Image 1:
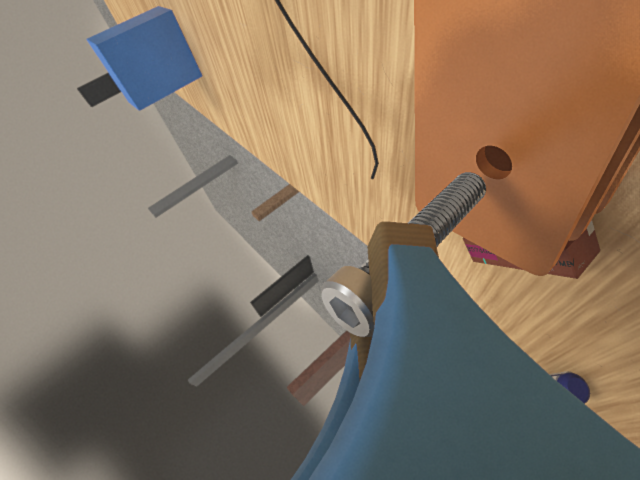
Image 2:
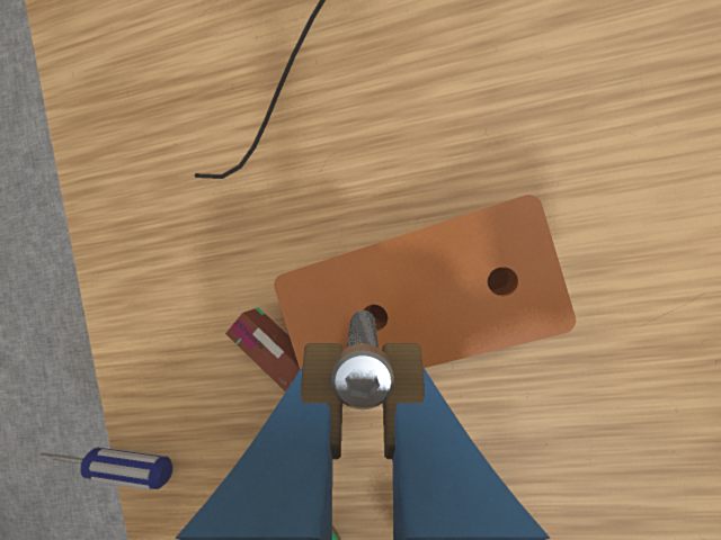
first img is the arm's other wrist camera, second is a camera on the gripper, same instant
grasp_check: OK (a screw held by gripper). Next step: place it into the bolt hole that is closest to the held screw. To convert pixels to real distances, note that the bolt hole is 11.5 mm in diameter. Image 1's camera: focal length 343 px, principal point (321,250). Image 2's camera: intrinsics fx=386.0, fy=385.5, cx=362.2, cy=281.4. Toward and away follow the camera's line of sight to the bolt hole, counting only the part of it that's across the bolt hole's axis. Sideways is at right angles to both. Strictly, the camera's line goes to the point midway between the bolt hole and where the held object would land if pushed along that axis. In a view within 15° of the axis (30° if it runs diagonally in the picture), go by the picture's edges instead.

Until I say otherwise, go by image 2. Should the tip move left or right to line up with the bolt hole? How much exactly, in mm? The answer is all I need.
3 mm right

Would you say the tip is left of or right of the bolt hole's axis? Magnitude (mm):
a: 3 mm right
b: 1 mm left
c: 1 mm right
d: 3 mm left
d

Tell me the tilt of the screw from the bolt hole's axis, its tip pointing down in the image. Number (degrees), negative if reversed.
-3.9

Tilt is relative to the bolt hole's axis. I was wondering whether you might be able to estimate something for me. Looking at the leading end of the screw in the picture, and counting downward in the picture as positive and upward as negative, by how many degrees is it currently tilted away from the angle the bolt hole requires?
-3.9°

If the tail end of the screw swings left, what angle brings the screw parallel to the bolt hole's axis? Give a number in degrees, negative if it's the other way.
11.0

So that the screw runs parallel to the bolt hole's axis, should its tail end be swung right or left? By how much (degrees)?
11.0 degrees left
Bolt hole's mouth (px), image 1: (493,162)
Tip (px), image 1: (470,186)
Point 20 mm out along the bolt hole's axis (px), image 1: (451,200)
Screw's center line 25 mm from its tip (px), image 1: (426,230)
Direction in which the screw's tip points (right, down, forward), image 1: [0.68, -0.56, 0.48]
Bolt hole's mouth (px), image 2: (374,317)
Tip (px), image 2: (362,321)
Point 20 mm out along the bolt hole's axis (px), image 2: (365,327)
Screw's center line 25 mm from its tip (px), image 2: (362,340)
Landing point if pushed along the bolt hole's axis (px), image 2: (366,317)
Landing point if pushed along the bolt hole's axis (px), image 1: (488,169)
